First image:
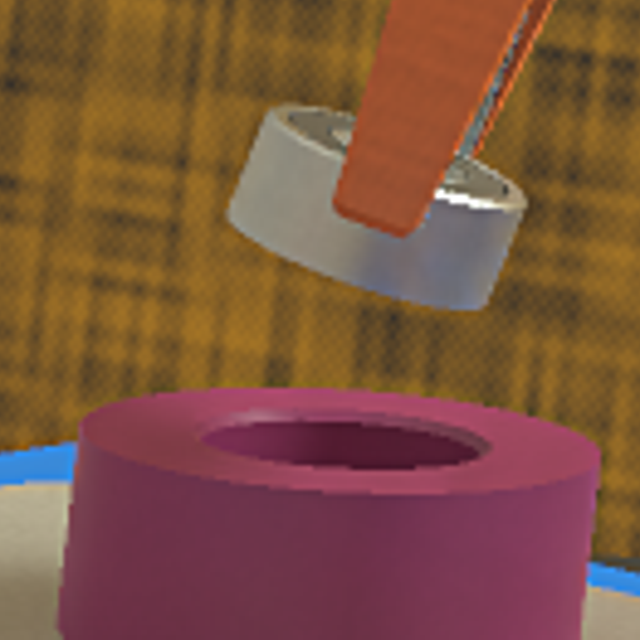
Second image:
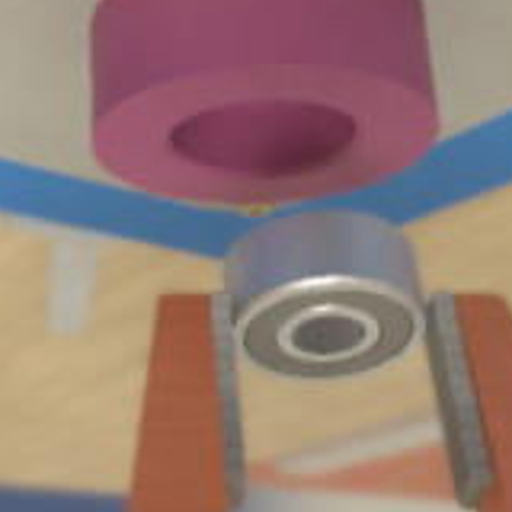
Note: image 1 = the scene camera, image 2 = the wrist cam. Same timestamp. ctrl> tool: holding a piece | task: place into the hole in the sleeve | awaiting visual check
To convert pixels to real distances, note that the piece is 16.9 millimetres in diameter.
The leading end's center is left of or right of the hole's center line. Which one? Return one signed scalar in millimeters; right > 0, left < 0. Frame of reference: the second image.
4

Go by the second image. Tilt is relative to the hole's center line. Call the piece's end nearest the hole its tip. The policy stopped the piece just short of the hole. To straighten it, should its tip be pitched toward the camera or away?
Its tip should be pitched toward the camera.

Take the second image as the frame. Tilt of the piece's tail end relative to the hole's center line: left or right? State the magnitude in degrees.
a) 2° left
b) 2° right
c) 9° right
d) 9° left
b

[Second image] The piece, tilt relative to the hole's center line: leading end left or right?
left
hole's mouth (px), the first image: [342, 438]
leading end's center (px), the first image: [357, 257]
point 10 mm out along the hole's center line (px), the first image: [361, 279]
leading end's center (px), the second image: [318, 266]
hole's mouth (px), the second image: [262, 142]
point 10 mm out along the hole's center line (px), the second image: [270, 245]
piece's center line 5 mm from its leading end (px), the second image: [325, 316]
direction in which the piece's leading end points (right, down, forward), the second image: [0.00, -0.73, 0.68]
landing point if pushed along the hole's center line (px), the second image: [307, 141]
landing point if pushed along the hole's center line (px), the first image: [335, 451]
